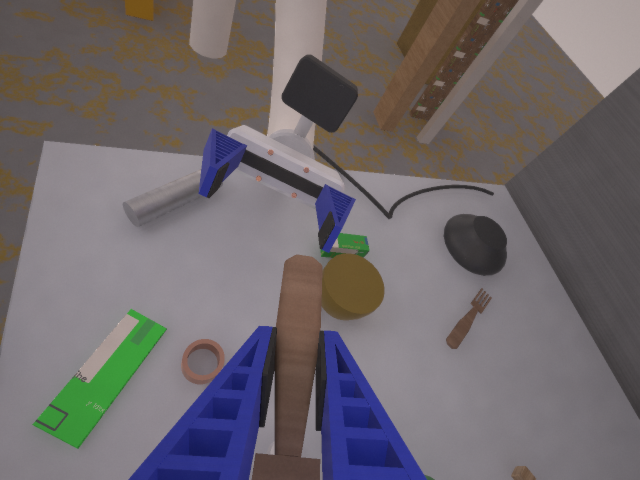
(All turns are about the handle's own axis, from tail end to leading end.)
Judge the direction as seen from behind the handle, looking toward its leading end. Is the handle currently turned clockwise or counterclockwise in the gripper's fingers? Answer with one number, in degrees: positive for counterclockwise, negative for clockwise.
-6
